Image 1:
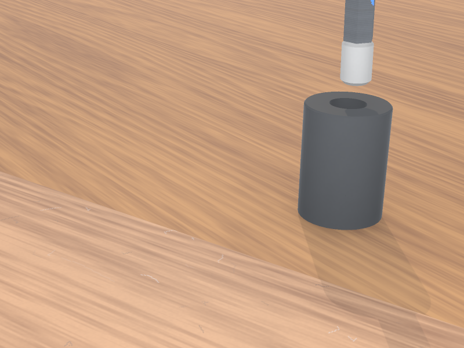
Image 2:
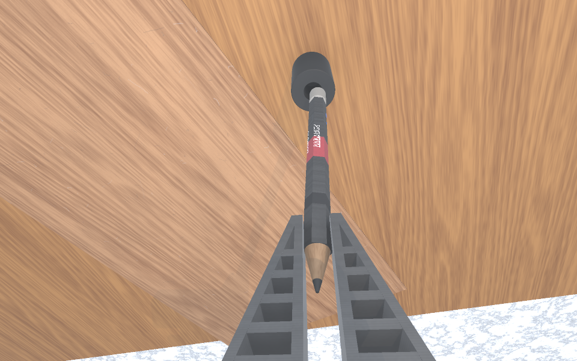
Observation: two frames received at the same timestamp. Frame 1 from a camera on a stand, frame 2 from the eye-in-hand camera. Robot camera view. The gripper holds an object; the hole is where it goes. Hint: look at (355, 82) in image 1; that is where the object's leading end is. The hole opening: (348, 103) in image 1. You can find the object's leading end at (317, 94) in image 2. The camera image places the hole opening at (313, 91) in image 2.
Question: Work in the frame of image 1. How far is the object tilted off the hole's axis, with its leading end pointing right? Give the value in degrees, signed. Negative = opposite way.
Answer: 1
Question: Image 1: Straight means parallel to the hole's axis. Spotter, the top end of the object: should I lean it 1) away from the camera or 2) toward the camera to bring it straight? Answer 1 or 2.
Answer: 1
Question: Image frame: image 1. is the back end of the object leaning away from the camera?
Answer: no
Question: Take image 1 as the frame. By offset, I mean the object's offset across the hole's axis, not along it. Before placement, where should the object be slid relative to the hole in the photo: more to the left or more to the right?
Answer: It should be slid more to the left.
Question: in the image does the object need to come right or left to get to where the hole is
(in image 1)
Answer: left
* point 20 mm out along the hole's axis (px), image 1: (354, 30)
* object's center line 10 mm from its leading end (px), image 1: (357, 46)
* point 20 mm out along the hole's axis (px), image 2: (314, 106)
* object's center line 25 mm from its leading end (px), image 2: (317, 116)
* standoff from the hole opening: 6 mm
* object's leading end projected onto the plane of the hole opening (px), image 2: (317, 90)
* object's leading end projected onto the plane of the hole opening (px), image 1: (353, 101)
